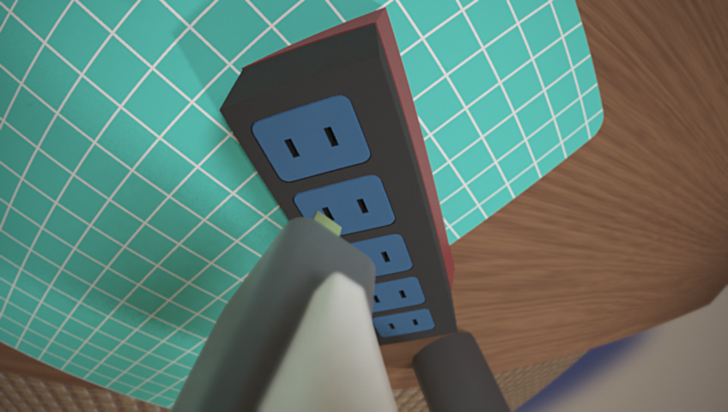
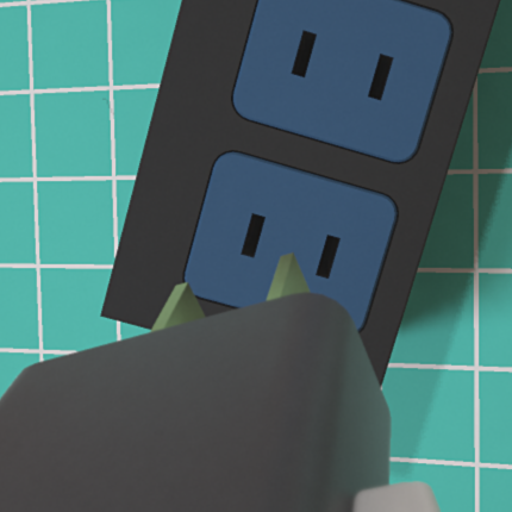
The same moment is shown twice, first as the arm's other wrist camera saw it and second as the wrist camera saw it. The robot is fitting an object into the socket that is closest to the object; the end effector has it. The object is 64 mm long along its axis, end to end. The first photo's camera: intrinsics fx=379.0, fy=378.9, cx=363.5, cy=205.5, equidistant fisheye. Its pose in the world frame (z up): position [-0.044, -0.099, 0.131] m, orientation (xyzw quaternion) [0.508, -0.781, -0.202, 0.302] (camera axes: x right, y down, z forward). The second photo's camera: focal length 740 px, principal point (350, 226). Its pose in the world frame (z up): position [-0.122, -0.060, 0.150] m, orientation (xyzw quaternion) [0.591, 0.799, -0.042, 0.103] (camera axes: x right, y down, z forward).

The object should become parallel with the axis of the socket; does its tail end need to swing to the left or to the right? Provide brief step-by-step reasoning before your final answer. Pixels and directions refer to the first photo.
Tip at (311, 239)
30 mm back along its center line: (276, 337)
If it were straight, that would be at (300, 369)
The difference has a component of 26.2 px to the left
At about 6.0 px/mm, that's 26.2 / 6.0 = 4.4 mm
Its tail end leans asin(4.4 / 30) = 8° that way, so its tip points to the right
Answer: Right

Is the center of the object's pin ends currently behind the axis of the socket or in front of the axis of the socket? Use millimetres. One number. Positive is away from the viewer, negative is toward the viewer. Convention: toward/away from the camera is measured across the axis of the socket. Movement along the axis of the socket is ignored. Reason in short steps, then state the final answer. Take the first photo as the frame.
Tip at (311, 239), socket at (311, 142)
Gap along the axis ≈ 38.4 mm
Pushed straight in, it lands at (322, 139)
Its miss has a component of 4.7 px toward the viewer
Scale that way ≈ 2.74 px/mm
Offset = 4.7 / 2.74 = 1.7 mm
Answer: -1.7

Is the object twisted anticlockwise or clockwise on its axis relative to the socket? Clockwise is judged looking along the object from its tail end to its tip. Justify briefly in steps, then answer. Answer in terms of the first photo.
Across its tip, its midline runs from (300, 231) to (323, 247)
Matched to the socket, that would run from (306, 227) to (316, 251)
So it's rolled about 35° anticlockwise
Answer: Anticlockwise

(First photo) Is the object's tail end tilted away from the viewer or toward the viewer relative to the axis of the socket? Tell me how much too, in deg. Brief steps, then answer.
If it were straight, the object would be seen about 50° from end-on
It's seen about 33° from end-on
Its tail end leans 50 - 33 = 17° toward the viewer, so its tip points away from the viewer
Answer: Toward, 17 deg

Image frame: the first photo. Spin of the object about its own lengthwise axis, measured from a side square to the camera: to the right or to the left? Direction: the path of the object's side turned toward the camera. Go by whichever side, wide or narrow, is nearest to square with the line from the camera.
Right
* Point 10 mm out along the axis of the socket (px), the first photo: (308, 163)
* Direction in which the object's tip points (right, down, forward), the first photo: [0.07, -0.44, 0.90]
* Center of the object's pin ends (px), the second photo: (245, 291)
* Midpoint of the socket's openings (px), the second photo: (290, 246)
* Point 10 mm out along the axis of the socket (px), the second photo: (288, 256)
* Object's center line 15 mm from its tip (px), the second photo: (213, 373)
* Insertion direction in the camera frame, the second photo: [-0.04, -0.13, 0.99]
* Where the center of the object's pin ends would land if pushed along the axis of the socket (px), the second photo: (269, 239)

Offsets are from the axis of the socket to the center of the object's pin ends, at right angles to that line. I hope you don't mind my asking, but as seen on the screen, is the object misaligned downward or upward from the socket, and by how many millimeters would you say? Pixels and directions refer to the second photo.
Upward, 1.1 mm

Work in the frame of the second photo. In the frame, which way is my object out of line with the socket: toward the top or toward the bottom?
top

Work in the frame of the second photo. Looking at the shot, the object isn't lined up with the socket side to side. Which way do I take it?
Right

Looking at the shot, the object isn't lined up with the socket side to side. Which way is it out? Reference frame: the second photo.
Left
